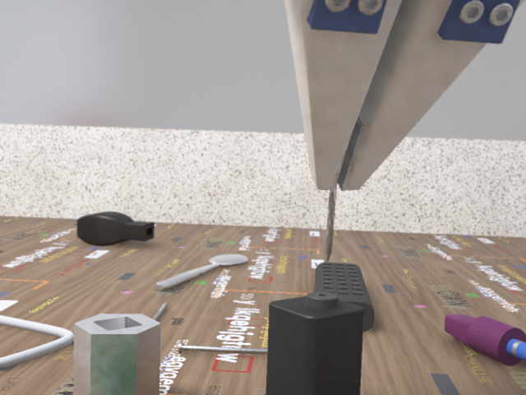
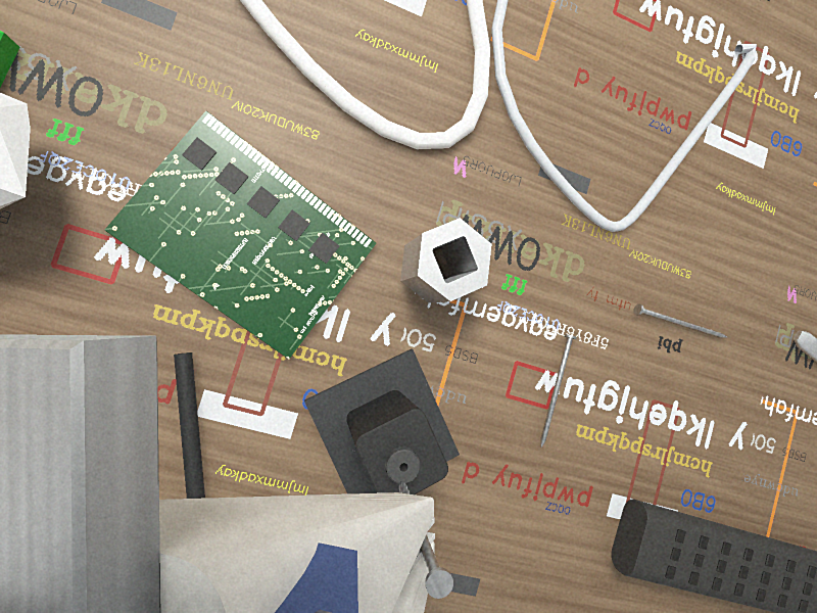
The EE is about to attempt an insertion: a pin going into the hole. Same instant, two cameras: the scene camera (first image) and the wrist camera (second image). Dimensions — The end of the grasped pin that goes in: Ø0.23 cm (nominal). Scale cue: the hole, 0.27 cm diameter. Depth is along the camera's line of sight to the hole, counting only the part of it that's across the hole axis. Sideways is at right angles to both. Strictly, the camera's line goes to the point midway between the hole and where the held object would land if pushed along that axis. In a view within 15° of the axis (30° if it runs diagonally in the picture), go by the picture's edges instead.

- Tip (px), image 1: x=327, y=261
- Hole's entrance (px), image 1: x=322, y=295
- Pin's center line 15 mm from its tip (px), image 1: x=331, y=216
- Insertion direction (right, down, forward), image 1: [-0.03, 1.00, 0.08]
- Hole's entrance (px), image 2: x=403, y=467
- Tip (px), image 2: x=400, y=481
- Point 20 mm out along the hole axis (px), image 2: x=418, y=491
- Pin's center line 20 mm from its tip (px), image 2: x=412, y=513
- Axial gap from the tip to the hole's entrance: 11.9 mm
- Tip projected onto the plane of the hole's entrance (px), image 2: x=393, y=468
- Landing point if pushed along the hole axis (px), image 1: x=325, y=297

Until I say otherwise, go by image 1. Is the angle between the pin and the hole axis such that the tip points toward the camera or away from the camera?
Away

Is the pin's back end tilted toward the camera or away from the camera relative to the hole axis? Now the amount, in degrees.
2° toward

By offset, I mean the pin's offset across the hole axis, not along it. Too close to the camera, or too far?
Too close.

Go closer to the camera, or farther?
Farther.

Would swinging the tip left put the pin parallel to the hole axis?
No

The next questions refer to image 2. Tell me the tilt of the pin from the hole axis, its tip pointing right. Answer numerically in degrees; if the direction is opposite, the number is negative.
+3

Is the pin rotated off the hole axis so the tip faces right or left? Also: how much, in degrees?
3° right
